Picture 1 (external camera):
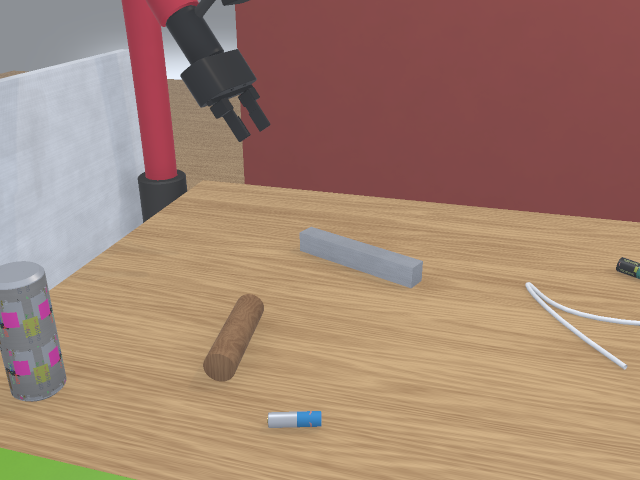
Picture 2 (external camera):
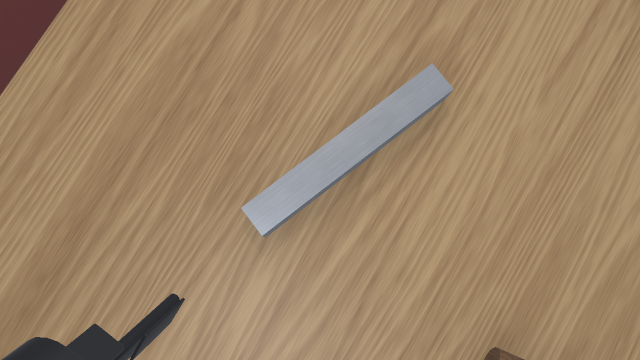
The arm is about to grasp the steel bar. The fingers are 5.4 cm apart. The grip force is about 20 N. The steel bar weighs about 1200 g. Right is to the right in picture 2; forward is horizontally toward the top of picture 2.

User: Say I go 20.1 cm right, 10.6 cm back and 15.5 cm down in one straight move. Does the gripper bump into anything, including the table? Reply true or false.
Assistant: false
